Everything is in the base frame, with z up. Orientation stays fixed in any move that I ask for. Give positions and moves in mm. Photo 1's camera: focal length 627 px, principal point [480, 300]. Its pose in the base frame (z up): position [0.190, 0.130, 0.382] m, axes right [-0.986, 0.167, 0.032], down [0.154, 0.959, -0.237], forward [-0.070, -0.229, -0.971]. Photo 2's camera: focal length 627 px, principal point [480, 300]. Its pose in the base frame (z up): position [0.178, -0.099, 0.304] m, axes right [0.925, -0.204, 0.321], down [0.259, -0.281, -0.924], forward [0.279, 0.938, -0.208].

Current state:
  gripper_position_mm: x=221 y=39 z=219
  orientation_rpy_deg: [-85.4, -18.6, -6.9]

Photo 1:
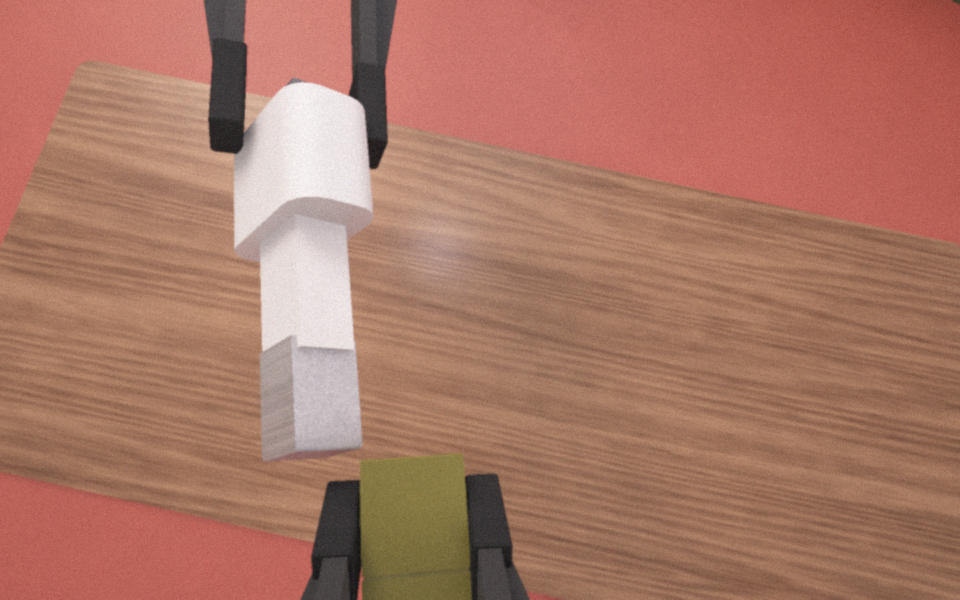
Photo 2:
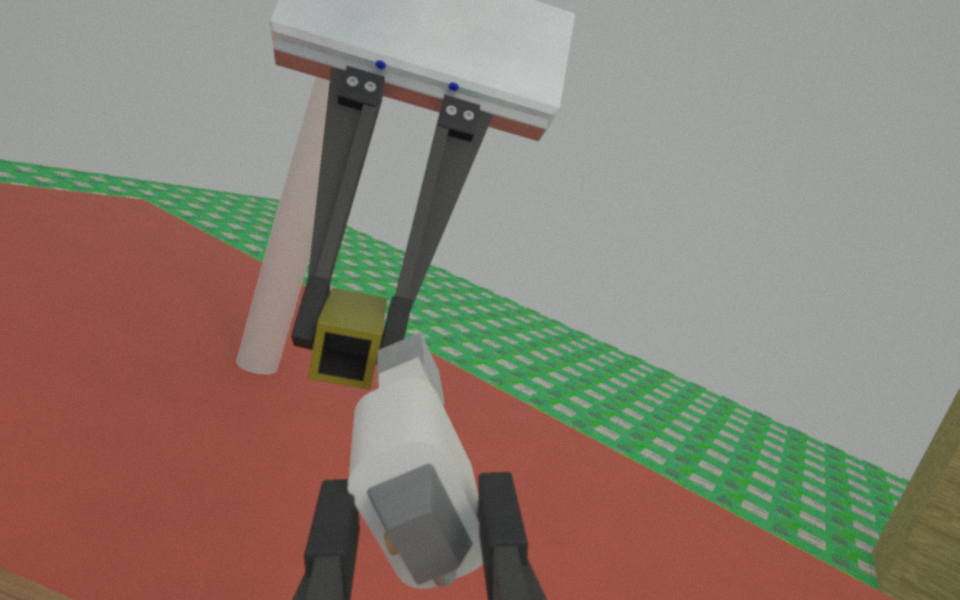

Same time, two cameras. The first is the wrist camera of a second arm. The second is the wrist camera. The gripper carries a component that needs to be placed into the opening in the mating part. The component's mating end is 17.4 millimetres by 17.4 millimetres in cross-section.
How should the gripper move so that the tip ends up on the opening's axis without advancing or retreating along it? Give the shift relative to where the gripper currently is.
x=-23 y=3 z=-7
